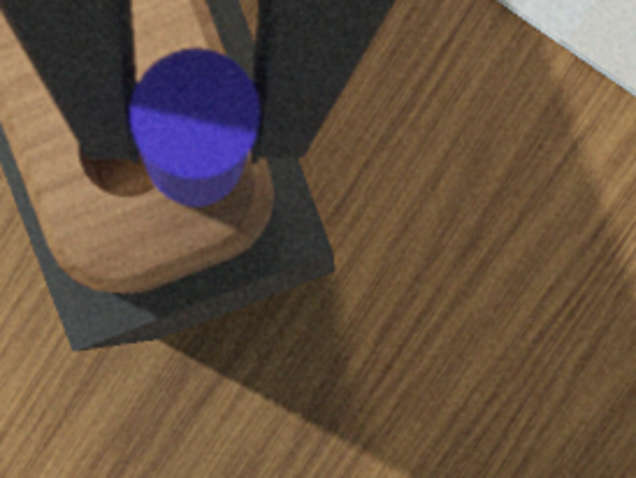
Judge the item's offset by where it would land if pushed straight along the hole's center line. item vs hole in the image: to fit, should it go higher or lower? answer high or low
high
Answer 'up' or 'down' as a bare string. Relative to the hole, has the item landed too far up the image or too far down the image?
down
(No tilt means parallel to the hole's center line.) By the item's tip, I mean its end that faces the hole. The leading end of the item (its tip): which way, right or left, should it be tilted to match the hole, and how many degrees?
Right, 6°
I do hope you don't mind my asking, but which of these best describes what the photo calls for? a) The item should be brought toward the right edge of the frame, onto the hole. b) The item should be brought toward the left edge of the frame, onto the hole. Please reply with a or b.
b
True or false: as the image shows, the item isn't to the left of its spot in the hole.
True
